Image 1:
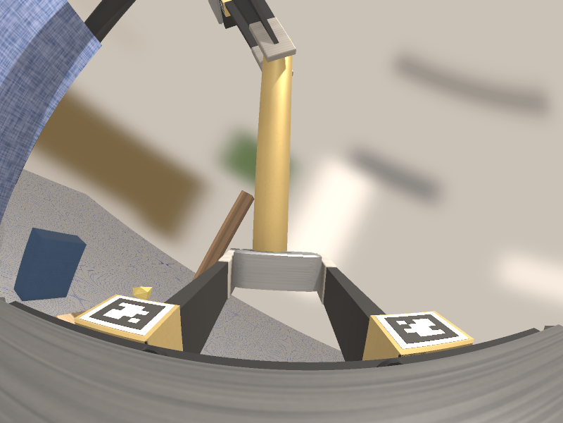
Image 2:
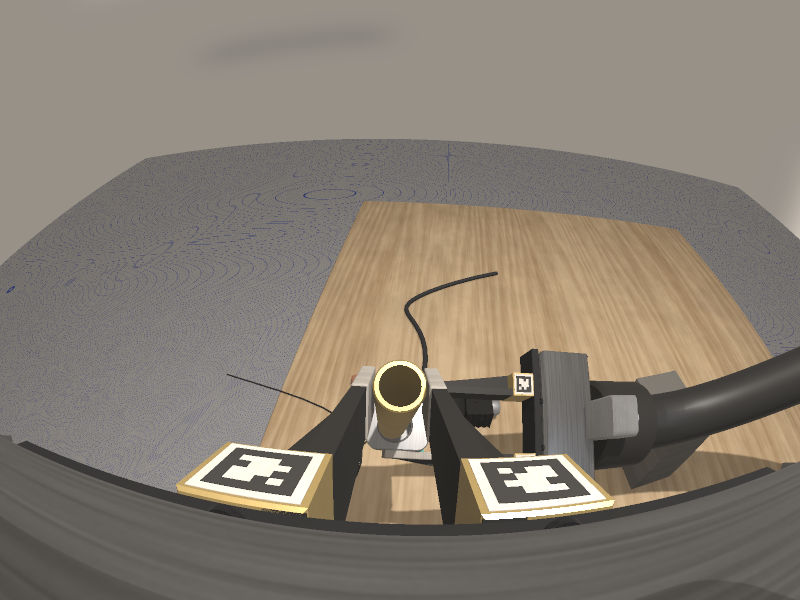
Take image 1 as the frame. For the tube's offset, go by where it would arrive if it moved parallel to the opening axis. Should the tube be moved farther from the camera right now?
No

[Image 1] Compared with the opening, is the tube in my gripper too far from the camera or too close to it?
It's too far from the camera.

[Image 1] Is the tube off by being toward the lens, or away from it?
Away from the lens, 1.9 mm.

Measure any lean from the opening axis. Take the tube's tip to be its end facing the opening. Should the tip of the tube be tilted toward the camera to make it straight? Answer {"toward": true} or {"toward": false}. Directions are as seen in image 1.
{"toward": true}

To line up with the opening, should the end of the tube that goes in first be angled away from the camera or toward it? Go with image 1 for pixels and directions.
toward
